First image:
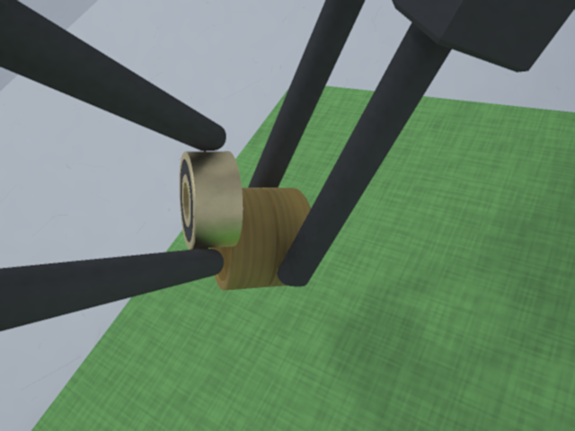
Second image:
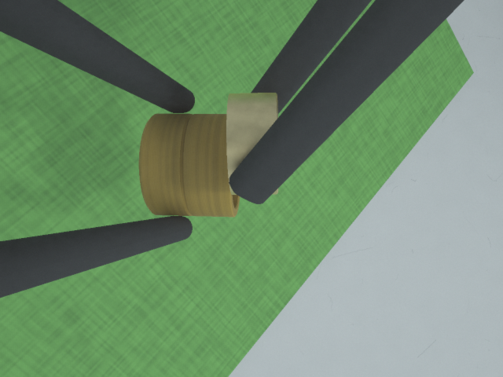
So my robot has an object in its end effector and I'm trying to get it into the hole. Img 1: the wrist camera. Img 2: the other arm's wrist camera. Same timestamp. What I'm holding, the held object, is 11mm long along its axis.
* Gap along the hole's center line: 0.7 mm
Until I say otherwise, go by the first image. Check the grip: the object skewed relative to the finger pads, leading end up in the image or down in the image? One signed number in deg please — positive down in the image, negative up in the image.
-5
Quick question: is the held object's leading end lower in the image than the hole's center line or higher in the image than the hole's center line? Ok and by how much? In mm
Higher, 10.8 mm
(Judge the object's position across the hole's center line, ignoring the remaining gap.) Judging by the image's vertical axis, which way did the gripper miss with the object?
Up
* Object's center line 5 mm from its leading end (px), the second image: (252, 144)
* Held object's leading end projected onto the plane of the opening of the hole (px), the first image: (232, 198)
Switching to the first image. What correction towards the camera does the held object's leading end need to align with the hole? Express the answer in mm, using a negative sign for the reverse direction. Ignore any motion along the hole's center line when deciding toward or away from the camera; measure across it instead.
-15.8
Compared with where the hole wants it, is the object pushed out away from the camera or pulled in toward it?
Pulled in
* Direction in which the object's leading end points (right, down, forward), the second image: [-1.00, 0.01, 0.04]
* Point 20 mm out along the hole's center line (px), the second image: (306, 166)
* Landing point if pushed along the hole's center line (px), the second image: (228, 144)
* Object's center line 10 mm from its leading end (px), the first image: (190, 200)
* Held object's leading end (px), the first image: (229, 198)
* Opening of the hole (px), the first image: (219, 238)
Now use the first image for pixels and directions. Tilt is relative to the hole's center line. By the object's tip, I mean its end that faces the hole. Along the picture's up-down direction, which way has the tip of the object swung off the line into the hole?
Upward
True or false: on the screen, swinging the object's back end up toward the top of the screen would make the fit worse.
False
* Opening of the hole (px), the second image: (236, 165)
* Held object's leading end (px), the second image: (231, 144)
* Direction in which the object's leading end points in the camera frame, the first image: [0.93, -0.06, 0.36]
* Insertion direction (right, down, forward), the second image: [-1.00, -0.02, 0.07]
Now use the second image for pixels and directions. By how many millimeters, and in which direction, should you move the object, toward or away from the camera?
18.3 mm away from the camera
